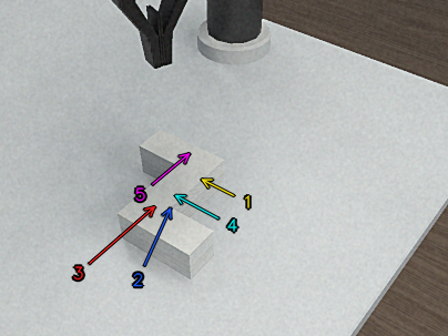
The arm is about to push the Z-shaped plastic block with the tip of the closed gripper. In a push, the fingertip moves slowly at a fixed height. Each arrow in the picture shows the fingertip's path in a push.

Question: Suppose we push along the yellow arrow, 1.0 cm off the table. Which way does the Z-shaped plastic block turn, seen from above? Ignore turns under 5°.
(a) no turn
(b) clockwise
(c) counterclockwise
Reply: c

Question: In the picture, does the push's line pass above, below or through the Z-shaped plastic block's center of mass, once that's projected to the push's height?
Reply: Above it

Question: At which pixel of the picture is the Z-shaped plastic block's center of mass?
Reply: (174, 198)

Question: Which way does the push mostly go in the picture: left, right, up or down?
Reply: left

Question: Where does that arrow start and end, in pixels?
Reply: From (233, 195) to (202, 179)
